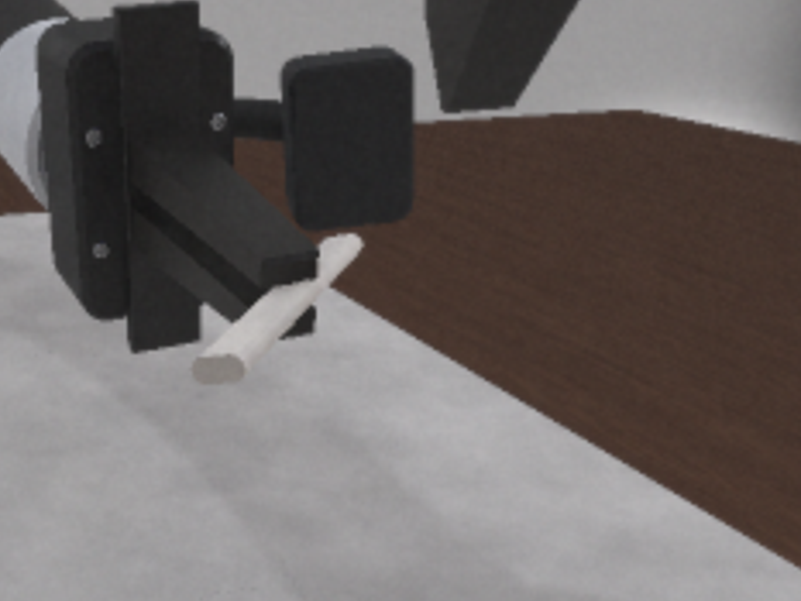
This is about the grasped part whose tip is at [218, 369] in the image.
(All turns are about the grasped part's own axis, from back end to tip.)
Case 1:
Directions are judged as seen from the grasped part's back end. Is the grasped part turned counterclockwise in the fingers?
No
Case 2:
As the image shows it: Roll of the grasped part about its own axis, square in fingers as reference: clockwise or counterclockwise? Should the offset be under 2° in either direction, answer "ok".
Counterclockwise
